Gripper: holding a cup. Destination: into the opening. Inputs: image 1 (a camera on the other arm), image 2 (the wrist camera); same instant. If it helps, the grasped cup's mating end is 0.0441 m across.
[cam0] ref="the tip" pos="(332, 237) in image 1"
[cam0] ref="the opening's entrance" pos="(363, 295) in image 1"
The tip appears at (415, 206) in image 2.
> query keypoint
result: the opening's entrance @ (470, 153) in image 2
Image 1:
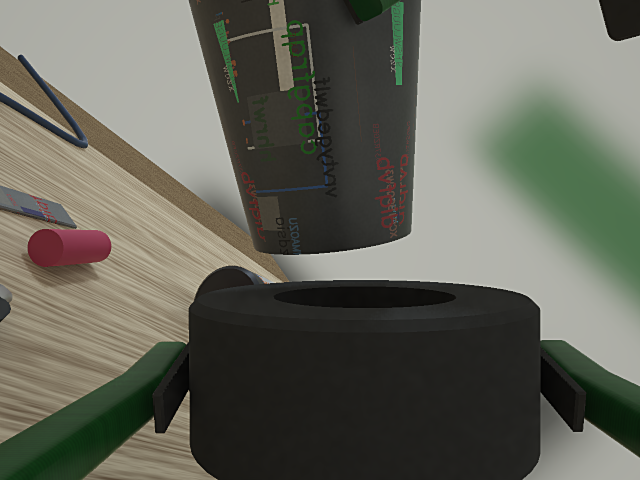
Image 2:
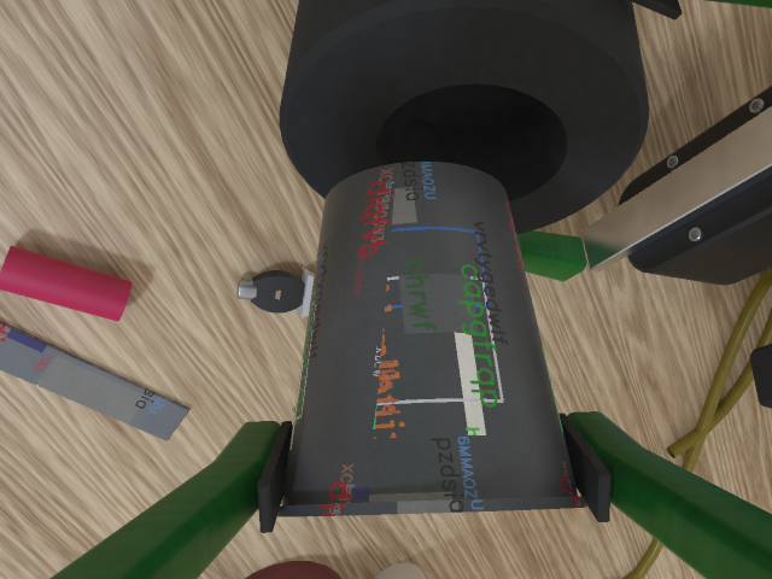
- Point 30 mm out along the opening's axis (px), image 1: (363, 181)
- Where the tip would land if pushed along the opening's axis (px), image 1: (332, 291)
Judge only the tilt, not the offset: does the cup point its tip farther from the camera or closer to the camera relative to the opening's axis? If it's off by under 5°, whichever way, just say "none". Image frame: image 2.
Closer
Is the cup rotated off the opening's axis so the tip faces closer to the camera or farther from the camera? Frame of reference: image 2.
Closer
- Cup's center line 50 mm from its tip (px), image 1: (312, 53)
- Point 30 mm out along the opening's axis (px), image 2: (470, 257)
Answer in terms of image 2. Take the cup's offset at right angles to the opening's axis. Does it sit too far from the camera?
Yes.
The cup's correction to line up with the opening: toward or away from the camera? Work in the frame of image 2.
Toward
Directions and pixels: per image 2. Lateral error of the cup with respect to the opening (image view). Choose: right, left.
Left
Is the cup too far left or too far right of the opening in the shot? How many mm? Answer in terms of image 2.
Left, 13.1 mm
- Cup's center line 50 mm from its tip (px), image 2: (424, 413)
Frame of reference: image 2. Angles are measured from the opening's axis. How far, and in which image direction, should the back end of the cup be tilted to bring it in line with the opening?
4° to the left
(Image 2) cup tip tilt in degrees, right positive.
-4
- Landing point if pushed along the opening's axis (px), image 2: (417, 156)
